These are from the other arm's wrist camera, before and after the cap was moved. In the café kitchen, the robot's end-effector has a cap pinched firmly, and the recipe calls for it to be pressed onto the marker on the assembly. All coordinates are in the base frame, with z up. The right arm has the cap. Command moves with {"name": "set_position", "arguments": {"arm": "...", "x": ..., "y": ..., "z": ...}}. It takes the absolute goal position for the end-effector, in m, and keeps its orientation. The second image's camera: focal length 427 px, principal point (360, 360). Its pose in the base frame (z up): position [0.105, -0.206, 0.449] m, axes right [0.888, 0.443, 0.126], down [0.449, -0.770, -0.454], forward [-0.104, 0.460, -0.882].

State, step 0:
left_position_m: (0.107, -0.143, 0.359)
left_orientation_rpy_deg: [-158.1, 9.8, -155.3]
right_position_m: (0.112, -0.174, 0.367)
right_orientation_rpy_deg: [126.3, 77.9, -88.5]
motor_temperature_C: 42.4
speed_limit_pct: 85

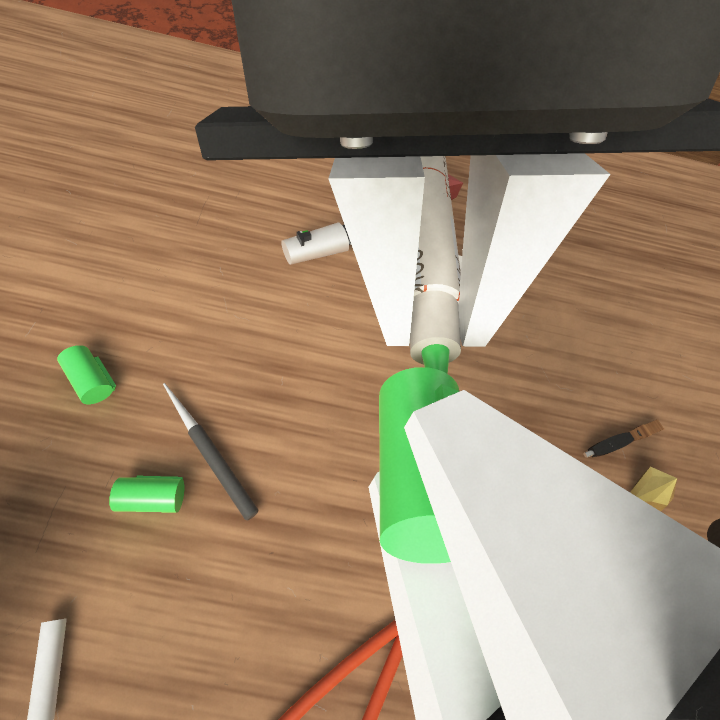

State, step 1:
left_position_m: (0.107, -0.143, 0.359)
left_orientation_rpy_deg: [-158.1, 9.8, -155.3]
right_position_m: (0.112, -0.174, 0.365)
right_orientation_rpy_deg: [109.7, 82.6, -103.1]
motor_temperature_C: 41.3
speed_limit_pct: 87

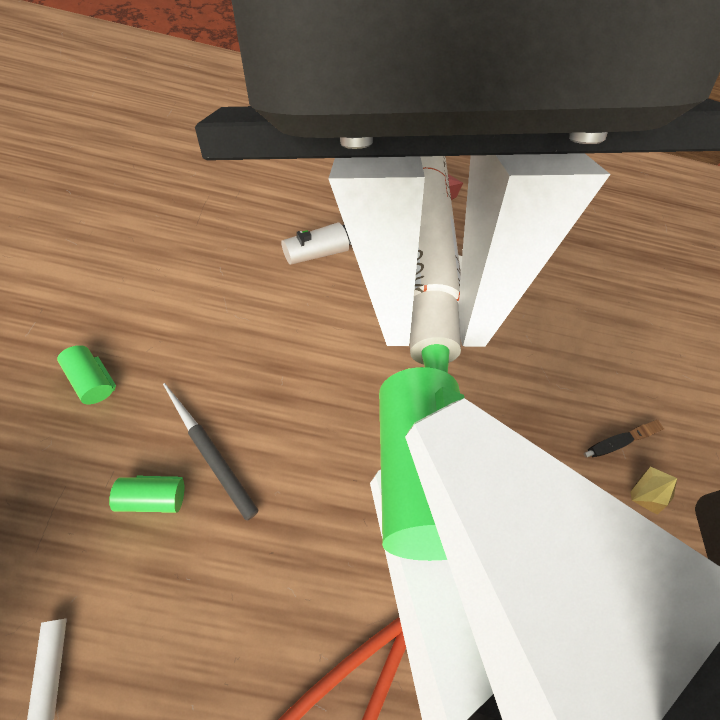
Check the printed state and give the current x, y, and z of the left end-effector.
(0.107, -0.143, 0.359)
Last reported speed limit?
87%
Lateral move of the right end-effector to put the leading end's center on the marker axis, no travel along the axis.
{"name": "set_position", "arguments": {"arm": "right", "x": 0.116, "y": -0.172, "z": 0.367}}
